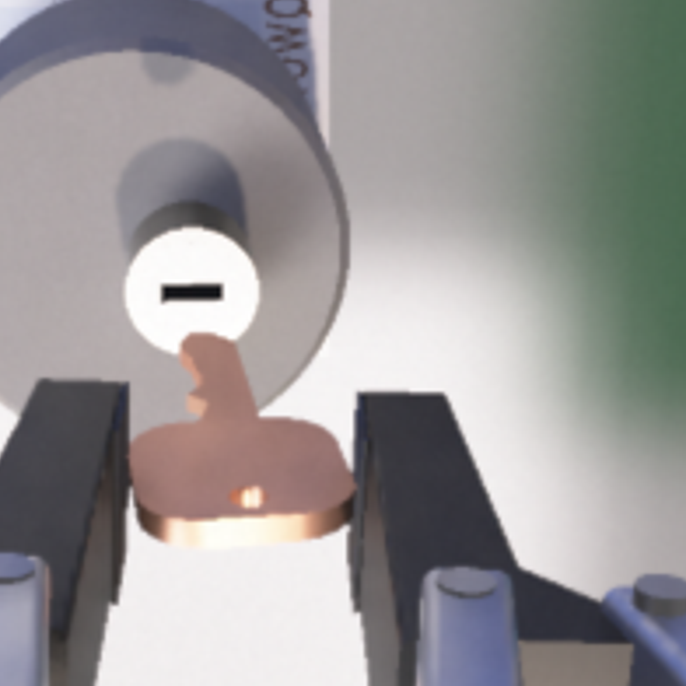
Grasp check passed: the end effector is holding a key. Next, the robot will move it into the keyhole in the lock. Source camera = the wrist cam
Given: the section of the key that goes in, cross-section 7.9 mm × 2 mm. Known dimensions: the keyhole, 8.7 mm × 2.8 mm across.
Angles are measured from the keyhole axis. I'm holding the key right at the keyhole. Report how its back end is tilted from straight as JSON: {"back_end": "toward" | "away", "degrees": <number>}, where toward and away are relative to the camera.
{"back_end": "away", "degrees": 4}

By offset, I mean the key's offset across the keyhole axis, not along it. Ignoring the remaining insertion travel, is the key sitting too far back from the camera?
No.

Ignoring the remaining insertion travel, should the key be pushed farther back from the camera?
Yes.

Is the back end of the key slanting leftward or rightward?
It slants rightward.

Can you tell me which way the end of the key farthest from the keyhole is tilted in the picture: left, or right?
Right
